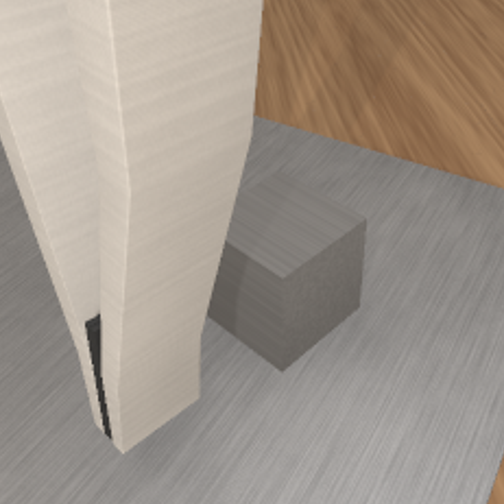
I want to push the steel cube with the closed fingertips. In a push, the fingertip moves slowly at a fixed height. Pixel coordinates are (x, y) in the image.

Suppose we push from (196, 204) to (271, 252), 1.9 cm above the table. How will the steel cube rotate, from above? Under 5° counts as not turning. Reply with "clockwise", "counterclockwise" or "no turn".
no turn

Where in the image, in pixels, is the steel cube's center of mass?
(280, 265)

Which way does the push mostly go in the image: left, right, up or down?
right
